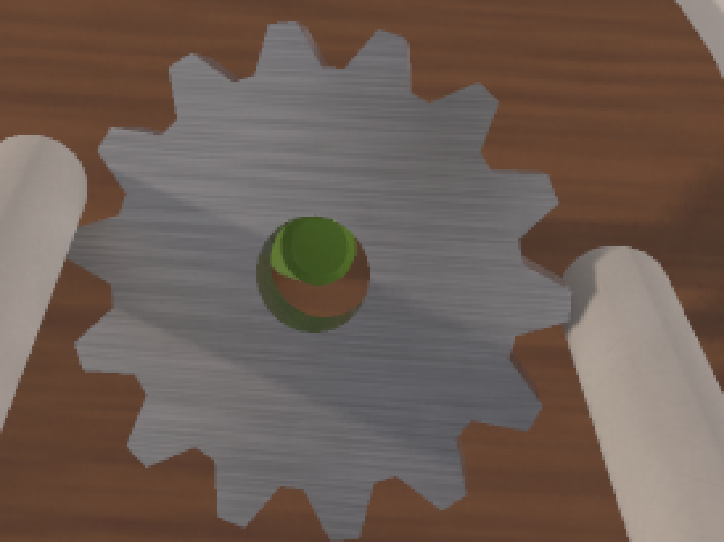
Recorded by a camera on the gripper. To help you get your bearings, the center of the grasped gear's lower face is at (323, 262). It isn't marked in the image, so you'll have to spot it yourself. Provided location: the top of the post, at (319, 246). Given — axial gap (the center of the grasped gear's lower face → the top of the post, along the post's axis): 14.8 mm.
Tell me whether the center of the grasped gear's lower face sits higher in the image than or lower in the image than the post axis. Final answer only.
lower
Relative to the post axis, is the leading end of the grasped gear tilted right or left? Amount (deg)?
9.9 degrees right
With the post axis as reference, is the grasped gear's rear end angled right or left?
left
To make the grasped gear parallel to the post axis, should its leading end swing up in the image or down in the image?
down
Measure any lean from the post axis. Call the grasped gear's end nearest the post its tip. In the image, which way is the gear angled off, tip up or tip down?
Tip up
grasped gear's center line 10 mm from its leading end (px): (314, 271)
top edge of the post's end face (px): (318, 217)
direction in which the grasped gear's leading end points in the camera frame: [0.14, 0.14, 0.98]
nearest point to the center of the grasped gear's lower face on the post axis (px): (329, 246)
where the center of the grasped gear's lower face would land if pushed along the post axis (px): (312, 261)
